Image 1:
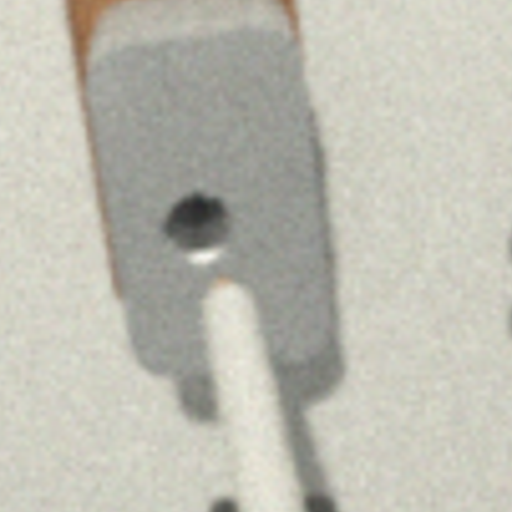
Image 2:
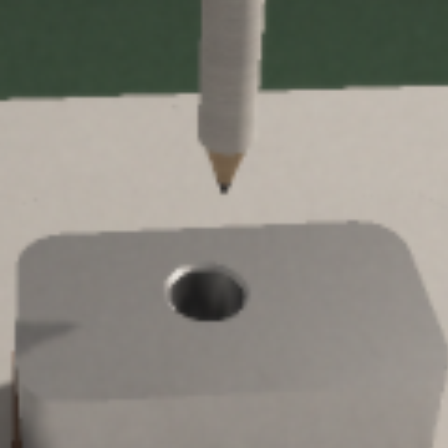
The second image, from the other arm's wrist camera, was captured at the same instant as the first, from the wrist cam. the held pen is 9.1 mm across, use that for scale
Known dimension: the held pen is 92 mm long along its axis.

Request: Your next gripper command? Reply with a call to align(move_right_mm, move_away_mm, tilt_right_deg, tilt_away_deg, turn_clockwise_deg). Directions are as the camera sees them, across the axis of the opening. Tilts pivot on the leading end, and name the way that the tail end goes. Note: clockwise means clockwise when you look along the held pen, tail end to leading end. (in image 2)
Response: align(-2.1, 3.2, 0, 3, 0)
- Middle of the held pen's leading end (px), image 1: (221, 276)
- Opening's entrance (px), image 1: (198, 226)
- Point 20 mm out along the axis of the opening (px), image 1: (202, 272)
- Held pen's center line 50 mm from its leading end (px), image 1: (255, 436)
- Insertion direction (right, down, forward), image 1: [0.05, -0.29, 0.96]
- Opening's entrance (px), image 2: (206, 291)
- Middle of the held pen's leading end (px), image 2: (223, 192)
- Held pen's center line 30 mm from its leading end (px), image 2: (230, 42)
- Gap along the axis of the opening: 25 mm
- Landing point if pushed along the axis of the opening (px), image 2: (218, 305)
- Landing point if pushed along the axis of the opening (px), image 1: (215, 216)
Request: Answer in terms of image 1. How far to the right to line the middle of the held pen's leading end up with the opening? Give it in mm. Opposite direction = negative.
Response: -3
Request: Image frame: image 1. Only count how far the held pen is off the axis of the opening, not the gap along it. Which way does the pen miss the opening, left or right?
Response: right
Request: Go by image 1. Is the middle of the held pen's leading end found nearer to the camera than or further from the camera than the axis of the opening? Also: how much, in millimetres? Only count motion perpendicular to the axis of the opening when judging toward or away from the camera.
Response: Nearer, 2 mm
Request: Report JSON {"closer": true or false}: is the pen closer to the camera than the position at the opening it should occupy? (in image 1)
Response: {"closer": true}
